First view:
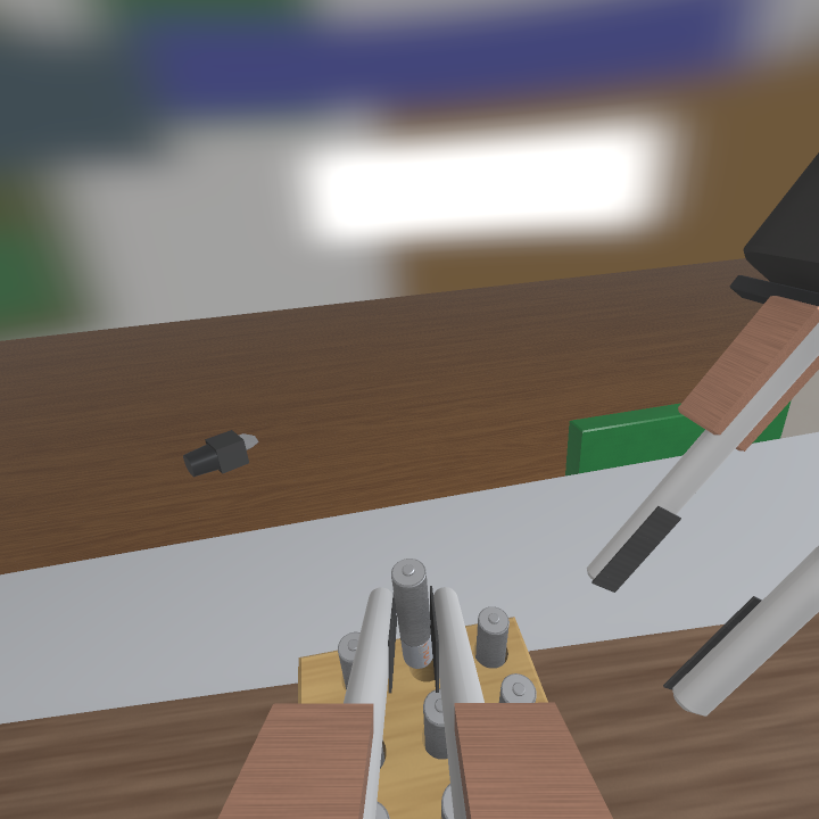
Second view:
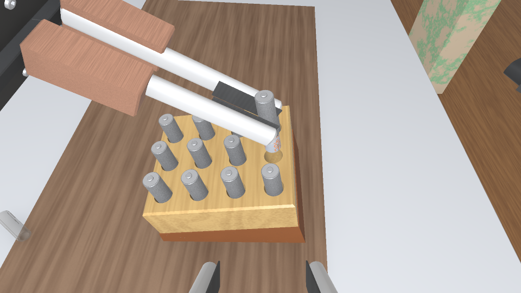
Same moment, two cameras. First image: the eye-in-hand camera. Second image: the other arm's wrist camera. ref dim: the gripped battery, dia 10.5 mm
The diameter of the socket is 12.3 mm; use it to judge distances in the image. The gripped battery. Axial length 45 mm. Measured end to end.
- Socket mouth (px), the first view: (426, 664)
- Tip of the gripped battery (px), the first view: (418, 654)
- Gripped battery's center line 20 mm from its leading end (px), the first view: (414, 619)
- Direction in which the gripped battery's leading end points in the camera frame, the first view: [0.07, 0.83, 0.55]
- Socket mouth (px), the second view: (273, 155)
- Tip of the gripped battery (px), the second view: (272, 146)
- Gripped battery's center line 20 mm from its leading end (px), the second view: (269, 125)
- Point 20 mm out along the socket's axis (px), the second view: (269, 136)
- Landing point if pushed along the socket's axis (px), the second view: (274, 152)
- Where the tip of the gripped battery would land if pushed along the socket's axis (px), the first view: (418, 664)
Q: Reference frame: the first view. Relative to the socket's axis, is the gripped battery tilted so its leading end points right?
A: Yes
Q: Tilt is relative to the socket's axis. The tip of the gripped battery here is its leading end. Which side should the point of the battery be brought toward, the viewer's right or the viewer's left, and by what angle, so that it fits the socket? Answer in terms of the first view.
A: The viewer's left, 1.9°
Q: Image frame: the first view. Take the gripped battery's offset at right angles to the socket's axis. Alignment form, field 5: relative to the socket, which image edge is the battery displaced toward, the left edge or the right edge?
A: Left edge
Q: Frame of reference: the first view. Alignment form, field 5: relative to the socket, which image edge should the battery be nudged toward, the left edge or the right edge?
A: Right edge
